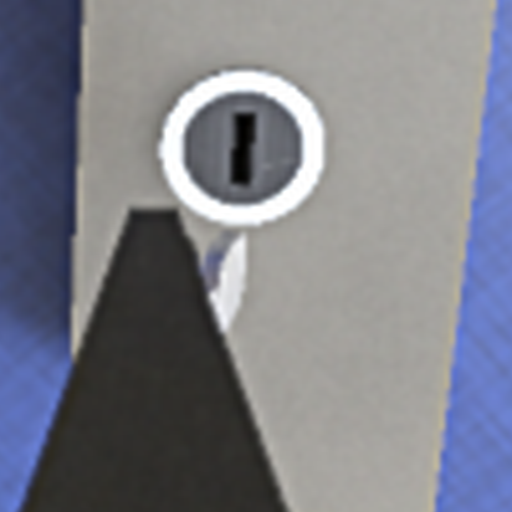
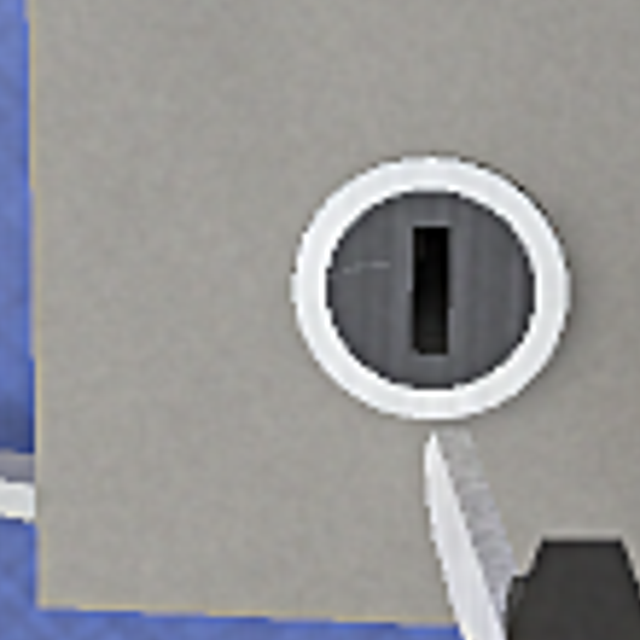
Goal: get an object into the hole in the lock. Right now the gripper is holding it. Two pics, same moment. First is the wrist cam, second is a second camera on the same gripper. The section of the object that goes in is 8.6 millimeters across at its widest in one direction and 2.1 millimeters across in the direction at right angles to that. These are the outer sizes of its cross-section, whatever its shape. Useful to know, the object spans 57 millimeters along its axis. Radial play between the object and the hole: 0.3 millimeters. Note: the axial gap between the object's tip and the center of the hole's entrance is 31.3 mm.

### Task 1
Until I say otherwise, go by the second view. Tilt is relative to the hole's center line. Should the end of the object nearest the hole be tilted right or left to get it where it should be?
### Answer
right
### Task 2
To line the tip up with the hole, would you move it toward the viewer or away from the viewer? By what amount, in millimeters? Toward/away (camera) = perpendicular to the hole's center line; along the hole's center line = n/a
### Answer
toward, 0.4 mm
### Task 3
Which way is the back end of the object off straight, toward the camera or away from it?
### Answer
Away from the camera, by 5°.
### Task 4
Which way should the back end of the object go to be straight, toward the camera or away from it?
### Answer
Toward the camera, by 5°.
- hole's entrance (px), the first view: (242, 149)
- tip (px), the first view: (235, 253)
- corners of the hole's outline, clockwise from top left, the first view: (234, 111), (256, 112), (251, 186), (229, 184)
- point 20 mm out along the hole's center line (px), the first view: (249, 216)
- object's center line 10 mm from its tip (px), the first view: (220, 282)
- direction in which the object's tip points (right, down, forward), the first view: [0.19, -0.36, 0.91]
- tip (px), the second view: (442, 468)
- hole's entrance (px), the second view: (430, 290)
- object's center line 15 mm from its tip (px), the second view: (483, 587)
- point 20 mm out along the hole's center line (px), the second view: (420, 394)
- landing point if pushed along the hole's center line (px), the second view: (457, 299)
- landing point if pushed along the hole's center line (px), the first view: (227, 144)
